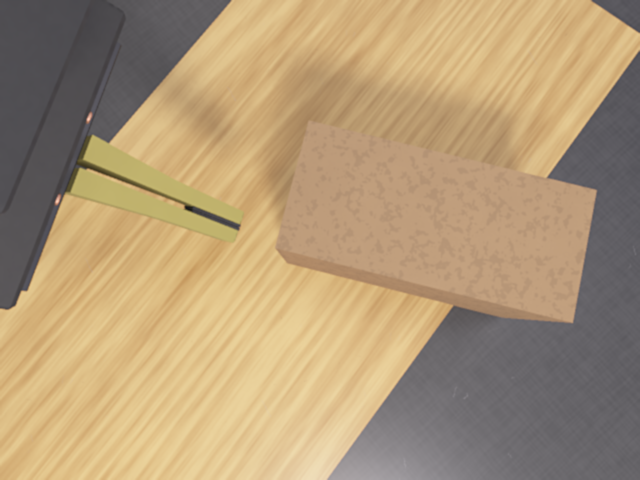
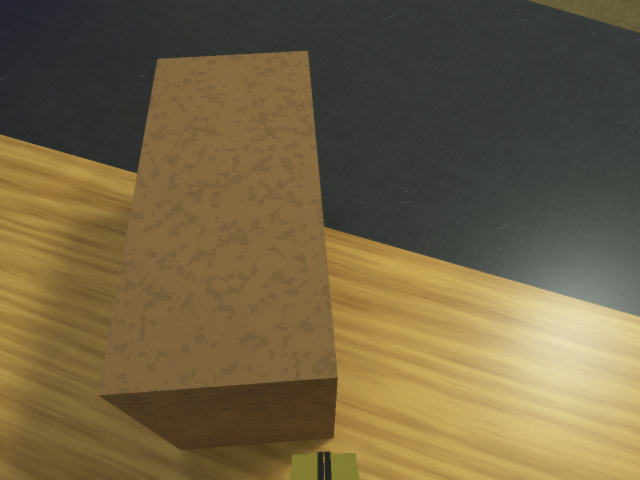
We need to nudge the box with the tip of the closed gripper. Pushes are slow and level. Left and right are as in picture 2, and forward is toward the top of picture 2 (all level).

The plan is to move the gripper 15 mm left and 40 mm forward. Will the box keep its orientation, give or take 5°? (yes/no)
yes

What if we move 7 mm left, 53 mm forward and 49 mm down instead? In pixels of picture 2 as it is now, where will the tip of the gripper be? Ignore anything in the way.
(306, 348)

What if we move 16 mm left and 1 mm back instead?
(267, 472)
